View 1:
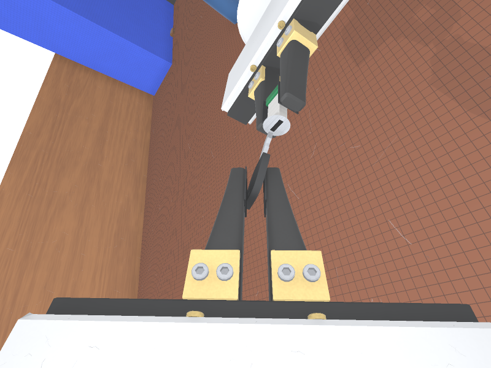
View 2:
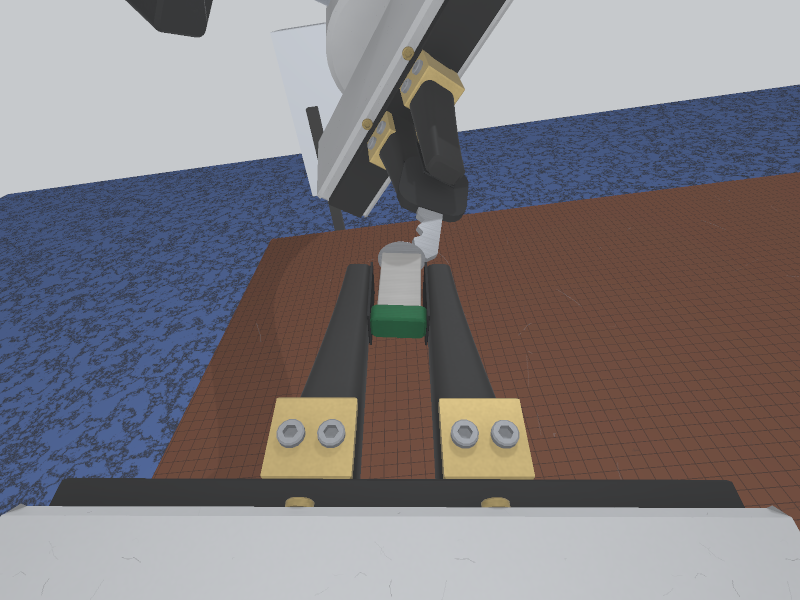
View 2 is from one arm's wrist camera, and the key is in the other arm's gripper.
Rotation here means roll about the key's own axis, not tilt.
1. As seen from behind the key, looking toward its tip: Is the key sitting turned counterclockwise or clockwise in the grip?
clockwise
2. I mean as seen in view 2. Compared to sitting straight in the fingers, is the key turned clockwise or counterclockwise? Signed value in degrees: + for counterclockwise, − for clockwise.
16
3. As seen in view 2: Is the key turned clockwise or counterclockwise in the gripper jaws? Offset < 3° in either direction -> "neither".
counterclockwise
